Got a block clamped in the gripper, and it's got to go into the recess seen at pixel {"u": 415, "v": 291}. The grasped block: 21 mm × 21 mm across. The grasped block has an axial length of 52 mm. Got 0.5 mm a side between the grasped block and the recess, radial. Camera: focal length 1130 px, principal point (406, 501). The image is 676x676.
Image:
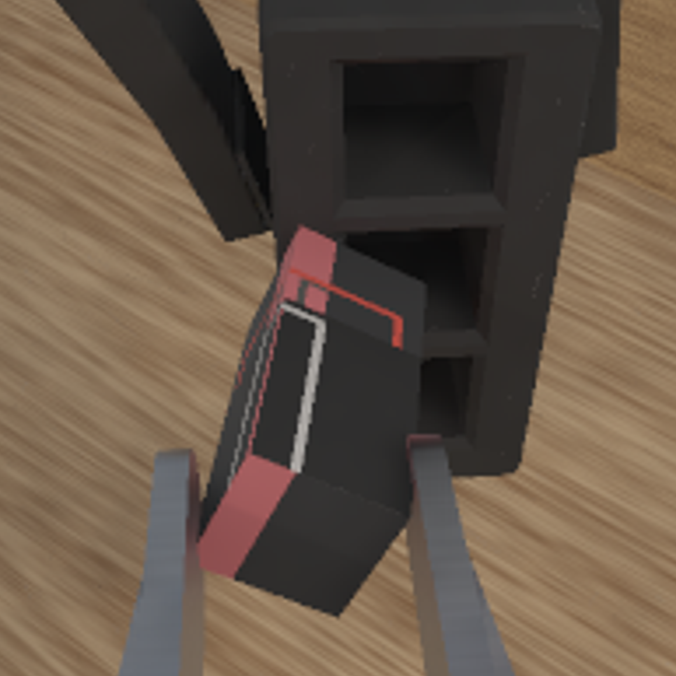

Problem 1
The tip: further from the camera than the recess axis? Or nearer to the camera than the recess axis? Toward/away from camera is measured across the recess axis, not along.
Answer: nearer

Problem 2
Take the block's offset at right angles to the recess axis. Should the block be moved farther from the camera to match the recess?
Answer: Yes

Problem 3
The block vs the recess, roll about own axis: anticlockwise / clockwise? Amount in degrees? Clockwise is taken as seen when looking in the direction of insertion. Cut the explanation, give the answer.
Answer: 25° clockwise

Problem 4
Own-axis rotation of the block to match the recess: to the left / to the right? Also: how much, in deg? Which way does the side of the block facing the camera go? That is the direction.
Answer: 25° left

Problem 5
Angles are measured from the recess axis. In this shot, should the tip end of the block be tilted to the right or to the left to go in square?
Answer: It should be tilted to the left.

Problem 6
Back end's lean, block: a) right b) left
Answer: b

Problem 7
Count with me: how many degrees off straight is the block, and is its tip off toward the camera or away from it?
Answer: 12 degrees, away from the camera.

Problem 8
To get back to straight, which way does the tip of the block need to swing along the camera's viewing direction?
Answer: Toward the camera

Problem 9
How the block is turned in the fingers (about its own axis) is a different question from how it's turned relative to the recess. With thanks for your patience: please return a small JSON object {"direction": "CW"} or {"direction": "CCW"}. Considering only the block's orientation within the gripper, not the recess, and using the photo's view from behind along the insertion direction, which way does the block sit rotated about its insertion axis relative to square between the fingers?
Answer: {"direction": "CW"}

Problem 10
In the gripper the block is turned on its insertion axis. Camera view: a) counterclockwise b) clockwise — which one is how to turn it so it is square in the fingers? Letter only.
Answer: a

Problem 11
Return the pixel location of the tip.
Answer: (335, 307)

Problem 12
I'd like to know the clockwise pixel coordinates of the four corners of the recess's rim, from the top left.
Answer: (346, 241), (490, 235), (477, 337), (347, 344)

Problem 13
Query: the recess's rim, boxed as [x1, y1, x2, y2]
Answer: [346, 235, 490, 344]

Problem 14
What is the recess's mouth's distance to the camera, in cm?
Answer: 18.3 cm

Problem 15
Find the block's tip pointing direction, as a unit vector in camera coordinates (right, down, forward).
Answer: [0.05, -0.68, 0.73]

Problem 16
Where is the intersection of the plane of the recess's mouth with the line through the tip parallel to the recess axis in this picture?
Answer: (333, 291)
